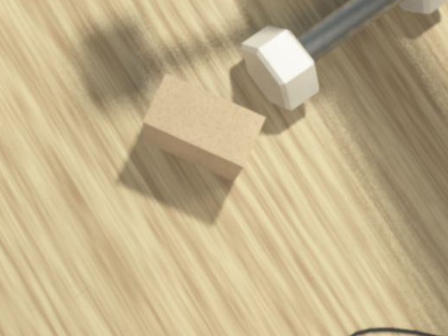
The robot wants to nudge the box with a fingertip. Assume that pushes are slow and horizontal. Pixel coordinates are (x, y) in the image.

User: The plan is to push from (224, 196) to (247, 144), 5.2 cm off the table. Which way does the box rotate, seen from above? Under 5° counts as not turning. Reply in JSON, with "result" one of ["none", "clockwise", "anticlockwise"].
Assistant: {"result": "anticlockwise"}
